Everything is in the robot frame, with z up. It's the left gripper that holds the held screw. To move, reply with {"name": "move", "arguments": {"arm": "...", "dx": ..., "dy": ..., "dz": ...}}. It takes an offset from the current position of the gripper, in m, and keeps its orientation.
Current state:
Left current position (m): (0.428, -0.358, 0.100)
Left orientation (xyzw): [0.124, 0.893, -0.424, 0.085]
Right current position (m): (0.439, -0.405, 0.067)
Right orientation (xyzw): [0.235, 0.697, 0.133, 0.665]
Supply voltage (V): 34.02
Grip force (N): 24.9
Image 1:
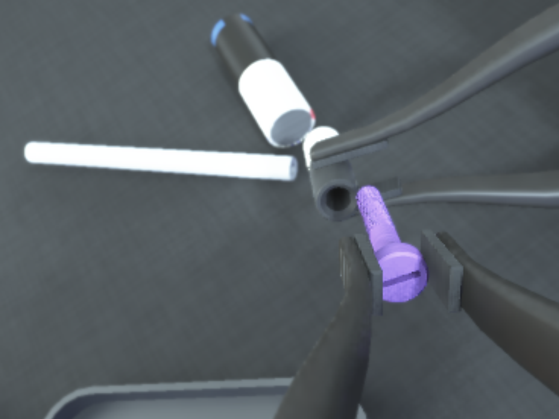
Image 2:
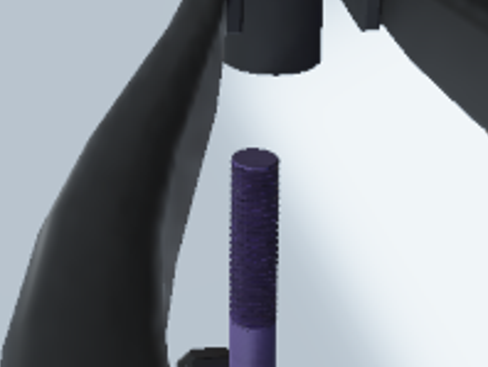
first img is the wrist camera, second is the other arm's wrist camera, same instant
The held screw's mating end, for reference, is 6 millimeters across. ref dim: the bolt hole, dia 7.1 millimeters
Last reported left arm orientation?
[0.124, 0.893, -0.424, 0.085]
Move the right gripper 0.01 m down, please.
{"name": "move", "arguments": {"arm": "right", "dx": 0.000, "dy": 0.000, "dz": -0.010}}
